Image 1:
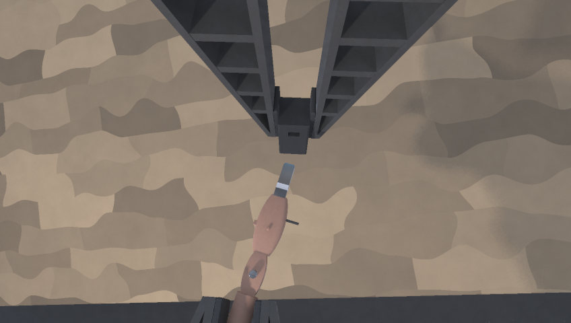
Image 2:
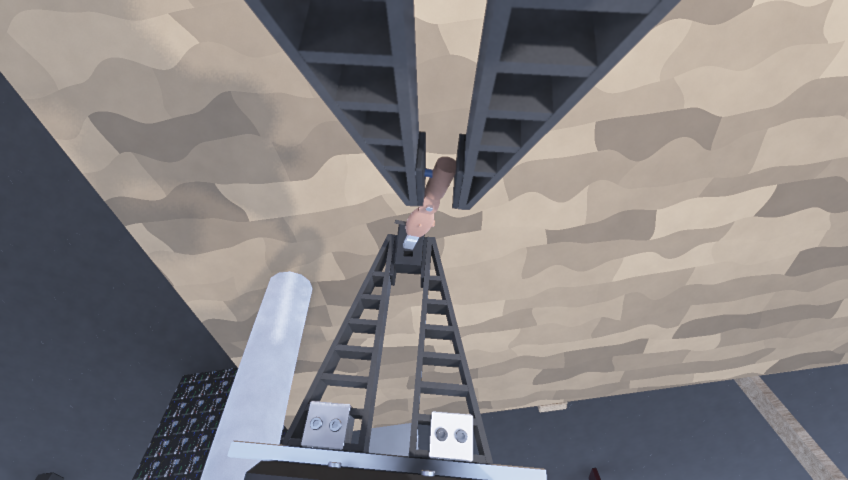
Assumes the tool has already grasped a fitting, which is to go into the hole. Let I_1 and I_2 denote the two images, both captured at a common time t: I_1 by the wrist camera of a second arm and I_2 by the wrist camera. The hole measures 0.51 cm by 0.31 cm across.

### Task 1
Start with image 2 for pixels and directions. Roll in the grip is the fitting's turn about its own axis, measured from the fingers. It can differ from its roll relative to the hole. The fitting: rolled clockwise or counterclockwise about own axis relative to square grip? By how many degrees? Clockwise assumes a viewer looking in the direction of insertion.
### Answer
Hard to tell from this view: probably between 25° clockwise and 3° counterclockwise. I'd look again from closer, or from another side.
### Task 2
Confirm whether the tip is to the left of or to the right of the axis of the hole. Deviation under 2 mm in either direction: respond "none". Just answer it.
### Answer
none
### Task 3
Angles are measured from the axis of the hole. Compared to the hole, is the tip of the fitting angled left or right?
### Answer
Left.
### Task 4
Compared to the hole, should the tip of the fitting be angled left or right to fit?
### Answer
Right.
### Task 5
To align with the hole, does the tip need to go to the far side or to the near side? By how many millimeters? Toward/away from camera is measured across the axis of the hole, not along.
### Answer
3 mm to the far side
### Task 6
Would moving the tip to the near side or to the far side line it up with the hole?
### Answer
far side
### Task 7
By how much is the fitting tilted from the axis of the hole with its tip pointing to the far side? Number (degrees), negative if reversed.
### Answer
-1
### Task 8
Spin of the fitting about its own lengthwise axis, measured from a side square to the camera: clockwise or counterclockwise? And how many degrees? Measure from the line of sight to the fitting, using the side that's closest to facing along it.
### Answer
Hard to tell from this view: probably between 4° counterclockwise and 32° counterclockwise. I'd look again from closer, or from another side.
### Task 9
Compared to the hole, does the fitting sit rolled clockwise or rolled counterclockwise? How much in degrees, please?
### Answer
Can't tell exactly from this view: probably between 17° clockwise and 11° counterclockwise. A closer look or another angle would help.
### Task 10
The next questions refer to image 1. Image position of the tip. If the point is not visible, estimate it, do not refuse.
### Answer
(289, 164)
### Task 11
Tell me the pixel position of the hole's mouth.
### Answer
(293, 134)
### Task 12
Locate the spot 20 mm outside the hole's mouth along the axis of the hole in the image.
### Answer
(291, 173)
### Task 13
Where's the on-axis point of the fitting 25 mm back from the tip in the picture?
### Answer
(270, 223)
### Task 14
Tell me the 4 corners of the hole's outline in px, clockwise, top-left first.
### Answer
(288, 132), (299, 132), (299, 136), (288, 136)
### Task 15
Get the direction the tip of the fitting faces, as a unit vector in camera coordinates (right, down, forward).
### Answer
[0.29, -0.87, 0.41]
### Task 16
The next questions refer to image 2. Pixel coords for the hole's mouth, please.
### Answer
(408, 253)
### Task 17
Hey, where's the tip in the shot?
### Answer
(407, 246)
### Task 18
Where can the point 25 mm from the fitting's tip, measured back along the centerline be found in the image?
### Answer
(419, 222)
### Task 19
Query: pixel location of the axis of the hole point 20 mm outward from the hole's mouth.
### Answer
(406, 238)
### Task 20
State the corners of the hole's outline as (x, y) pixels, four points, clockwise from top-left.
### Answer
(403, 250), (413, 251), (412, 256), (402, 256)
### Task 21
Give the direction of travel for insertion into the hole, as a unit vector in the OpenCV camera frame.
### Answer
[0.01, 0.38, 0.92]
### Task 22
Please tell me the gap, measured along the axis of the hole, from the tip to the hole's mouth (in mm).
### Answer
17
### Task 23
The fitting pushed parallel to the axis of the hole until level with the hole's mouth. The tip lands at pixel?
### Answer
(409, 258)
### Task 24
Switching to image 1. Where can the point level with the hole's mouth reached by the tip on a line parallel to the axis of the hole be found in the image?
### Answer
(291, 130)
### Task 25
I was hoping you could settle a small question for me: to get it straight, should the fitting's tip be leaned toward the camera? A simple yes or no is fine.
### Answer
No
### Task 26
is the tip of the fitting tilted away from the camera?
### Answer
no
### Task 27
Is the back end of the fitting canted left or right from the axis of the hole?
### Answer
left
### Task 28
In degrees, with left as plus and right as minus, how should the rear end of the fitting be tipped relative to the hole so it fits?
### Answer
-14°
